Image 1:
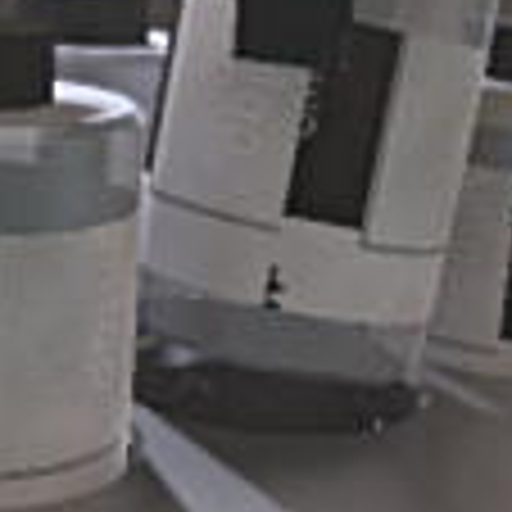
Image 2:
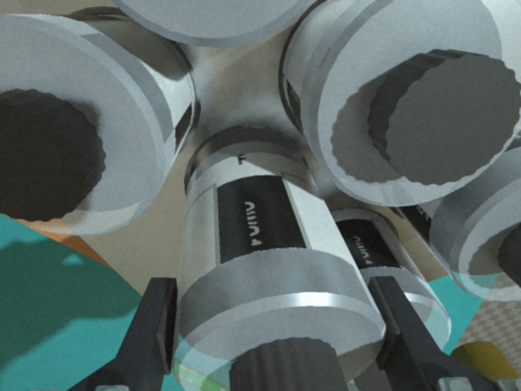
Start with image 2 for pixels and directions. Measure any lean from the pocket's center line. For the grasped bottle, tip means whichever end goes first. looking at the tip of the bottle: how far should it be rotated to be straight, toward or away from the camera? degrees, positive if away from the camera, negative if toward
+6.6°
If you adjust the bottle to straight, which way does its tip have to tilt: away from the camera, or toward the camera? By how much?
Away from the camera, 6.6 degrees
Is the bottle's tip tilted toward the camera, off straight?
Yes.
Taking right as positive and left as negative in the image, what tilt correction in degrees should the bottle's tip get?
5.5°
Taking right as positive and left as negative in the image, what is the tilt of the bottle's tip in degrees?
-5.5°
